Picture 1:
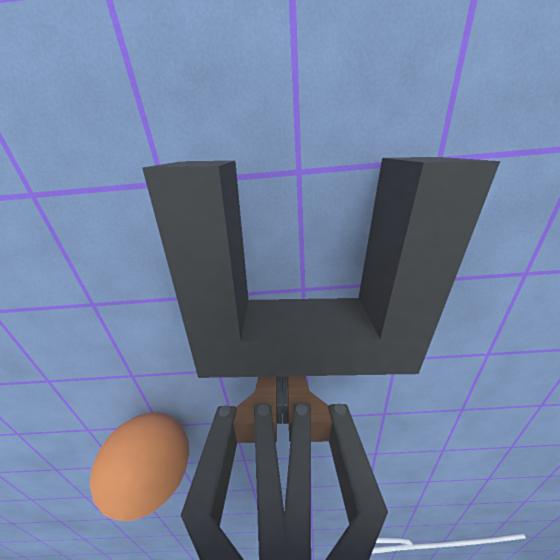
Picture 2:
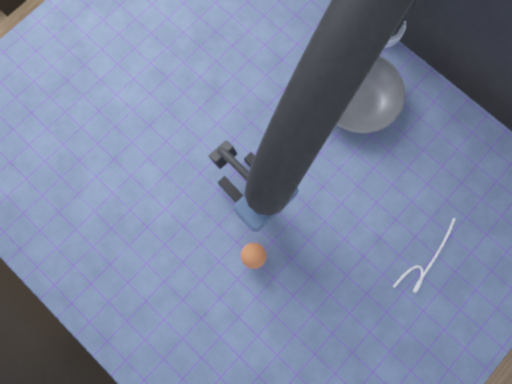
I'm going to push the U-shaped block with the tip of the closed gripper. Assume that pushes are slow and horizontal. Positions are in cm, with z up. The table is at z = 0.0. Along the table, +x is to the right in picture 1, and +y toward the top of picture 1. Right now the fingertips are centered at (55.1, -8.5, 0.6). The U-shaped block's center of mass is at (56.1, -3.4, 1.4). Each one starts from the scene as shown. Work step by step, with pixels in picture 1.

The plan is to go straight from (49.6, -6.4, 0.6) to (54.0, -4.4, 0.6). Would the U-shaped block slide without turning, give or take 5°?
Center of mass: (307, 291)
Path: (164, 337) to (256, 302)
Looking along the push, its line passes 0.1 cm right of the center of mass.
That leaves almost no lever to turn it.
Answer: Yes

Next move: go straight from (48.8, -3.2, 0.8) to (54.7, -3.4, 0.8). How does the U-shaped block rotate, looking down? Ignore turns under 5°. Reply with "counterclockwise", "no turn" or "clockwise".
Center of mass: (307, 291)
Path: (124, 281) to (271, 285)
The line of the push goes through the center of mass.
That leaves almost no lever to turn it.
Answer: no turn

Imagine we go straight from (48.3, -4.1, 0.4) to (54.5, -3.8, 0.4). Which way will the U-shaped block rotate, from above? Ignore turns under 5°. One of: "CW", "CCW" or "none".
Center of mass: (307, 291)
Path: (124, 295) to (267, 288)
Looking along the push, its line passes 0.3 cm right of the center of mass.
That leaves almost no lever to turn it.
Answer: none

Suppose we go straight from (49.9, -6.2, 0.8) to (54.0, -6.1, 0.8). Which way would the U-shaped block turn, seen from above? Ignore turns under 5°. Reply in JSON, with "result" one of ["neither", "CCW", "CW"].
Center of mass: (307, 291)
Path: (168, 336) to (257, 335)
Looking along the push, its line passes 2.7 cm right of the center of mass.
Pushing on the right turns it counterclockwise.
Answer: {"result": "CCW"}

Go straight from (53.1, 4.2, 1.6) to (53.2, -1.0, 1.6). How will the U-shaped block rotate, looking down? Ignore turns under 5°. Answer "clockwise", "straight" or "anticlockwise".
Center of mass: (307, 291)
Path: (194, 6) to (224, 232)
Looking along the push, its line passes 2.8 cm right of the center of mass.
Pushing on the right turns it counterclockwise.
Answer: anticlockwise

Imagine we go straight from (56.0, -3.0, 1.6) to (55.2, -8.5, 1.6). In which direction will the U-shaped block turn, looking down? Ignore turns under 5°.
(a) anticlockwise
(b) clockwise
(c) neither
Center of mass: (307, 291)
Path: (306, 285) to (283, 384)
Looking along the push, its line passes 0.1 cm right of the center of mass.
That leaves almost no lever to turn it.
Answer: c
